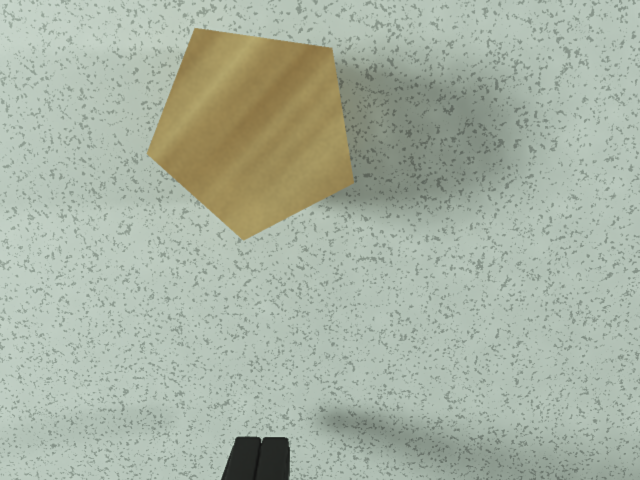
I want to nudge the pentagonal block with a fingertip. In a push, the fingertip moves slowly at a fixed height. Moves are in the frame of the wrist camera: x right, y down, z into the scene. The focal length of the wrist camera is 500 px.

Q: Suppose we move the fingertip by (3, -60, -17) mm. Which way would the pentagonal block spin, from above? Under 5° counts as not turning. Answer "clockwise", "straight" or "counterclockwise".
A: straight

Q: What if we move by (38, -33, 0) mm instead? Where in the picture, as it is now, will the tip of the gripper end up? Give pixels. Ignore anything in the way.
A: (419, 311)
